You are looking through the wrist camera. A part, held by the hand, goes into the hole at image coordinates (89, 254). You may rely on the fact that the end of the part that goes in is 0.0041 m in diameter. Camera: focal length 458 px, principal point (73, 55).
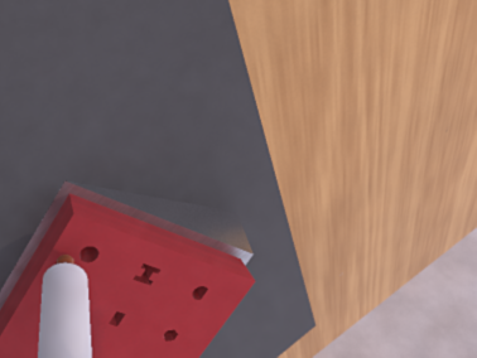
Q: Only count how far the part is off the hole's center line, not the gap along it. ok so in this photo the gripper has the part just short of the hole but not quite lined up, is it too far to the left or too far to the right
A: too far to the left
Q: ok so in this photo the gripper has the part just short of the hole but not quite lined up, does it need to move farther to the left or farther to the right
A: farther to the right
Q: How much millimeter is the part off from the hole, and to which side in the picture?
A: 6 mm to the left
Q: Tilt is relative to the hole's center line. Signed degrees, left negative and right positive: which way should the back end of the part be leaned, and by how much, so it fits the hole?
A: +6.9°
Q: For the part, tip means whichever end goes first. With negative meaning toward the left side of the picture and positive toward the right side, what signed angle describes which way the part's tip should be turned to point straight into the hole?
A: -6.9°
